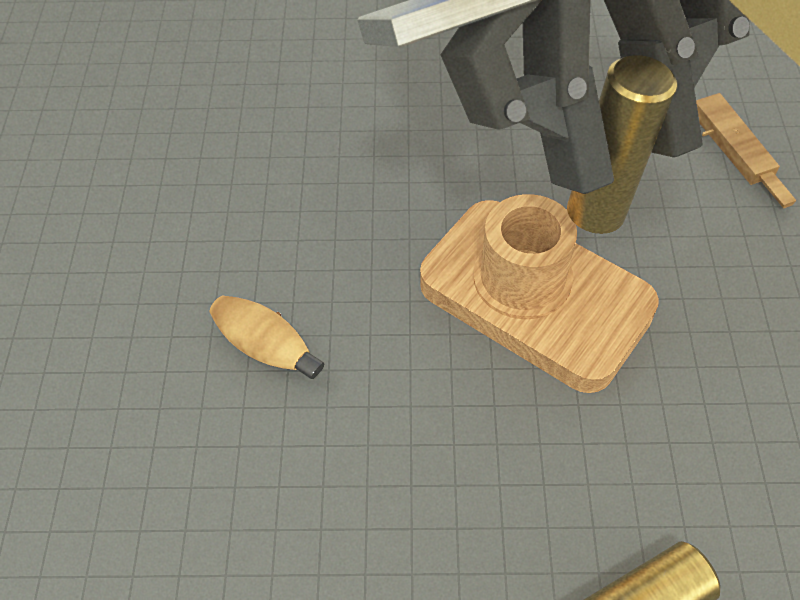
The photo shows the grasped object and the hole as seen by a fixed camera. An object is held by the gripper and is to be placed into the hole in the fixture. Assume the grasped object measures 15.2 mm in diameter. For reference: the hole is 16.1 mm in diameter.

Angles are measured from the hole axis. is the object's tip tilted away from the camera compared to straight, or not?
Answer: no
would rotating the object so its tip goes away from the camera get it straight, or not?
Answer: yes
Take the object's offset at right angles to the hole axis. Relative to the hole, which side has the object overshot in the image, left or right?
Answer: Right
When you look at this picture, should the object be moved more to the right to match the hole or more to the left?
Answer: left
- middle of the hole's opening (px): (530, 229)
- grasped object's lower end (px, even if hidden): (595, 213)
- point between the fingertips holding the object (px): (626, 165)
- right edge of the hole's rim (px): (560, 235)
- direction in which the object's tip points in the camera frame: [-0.06, 0.58, 0.81]
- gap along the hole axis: 8.8 mm
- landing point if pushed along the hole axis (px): (589, 234)
